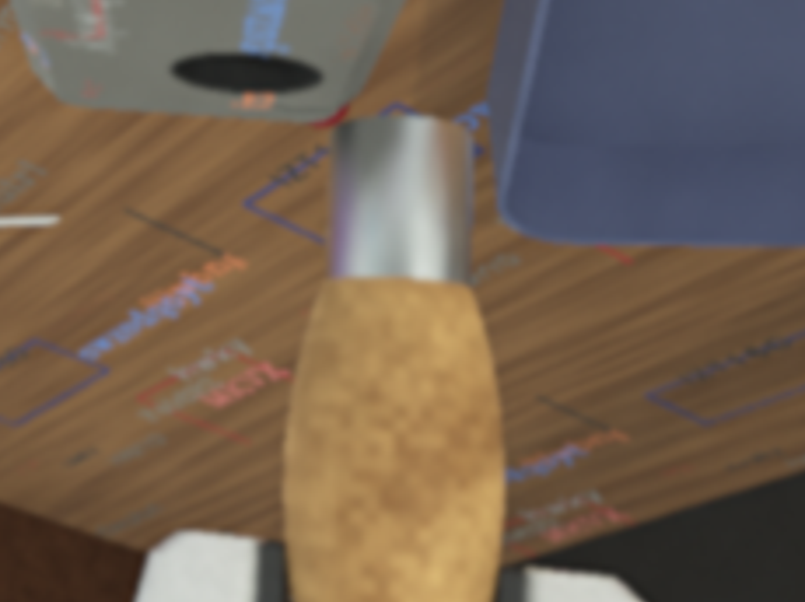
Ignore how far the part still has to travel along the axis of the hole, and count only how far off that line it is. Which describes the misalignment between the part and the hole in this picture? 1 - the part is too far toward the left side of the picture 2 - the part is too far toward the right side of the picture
2
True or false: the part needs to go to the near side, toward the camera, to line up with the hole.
False
